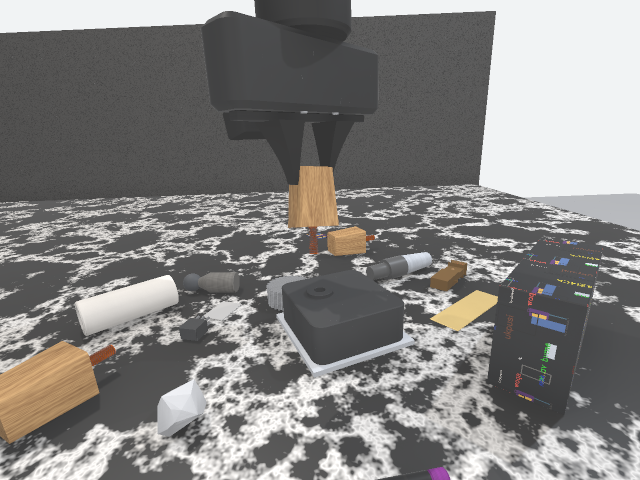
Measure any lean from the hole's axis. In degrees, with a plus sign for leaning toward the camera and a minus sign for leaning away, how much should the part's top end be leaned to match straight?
+15°
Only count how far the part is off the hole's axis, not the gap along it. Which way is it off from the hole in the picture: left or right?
Left
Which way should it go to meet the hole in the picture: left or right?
Right
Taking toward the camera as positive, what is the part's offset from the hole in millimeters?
-2.9 mm
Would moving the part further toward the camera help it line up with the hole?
Yes
